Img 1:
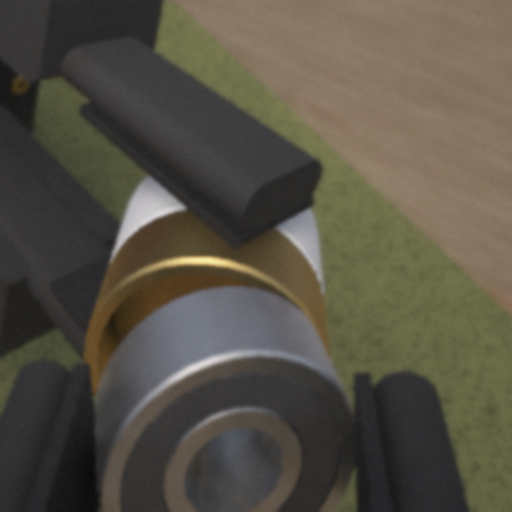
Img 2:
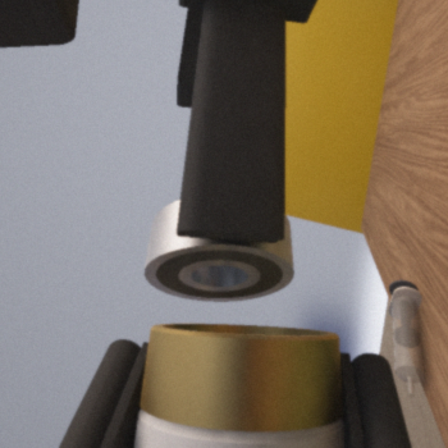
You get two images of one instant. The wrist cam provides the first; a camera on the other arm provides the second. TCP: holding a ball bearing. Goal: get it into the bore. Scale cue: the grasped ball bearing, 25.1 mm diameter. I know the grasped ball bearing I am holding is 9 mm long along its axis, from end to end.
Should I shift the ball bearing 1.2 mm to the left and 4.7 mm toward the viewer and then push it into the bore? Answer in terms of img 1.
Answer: Not yet. That move goes the wrong way. Swing the ball bearing's tail end 17 degrees to the left and 3 degrees away from the viewer, pivoting on its leading end. Move the ball bearing 1.2 mm to the left and 4.7 mm away from the viewer. Then push it straight in.
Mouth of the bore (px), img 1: (205, 371)
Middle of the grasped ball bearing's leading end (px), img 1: (214, 394)
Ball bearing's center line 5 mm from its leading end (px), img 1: (225, 438)
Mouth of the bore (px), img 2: (245, 328)
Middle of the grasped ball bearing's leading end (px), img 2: (219, 276)
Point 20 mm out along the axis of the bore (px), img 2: (250, 199)
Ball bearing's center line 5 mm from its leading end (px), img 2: (221, 247)
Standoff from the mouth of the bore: 7.3 mm
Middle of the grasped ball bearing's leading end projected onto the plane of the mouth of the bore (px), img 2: (216, 327)
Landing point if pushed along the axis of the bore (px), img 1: (219, 338)
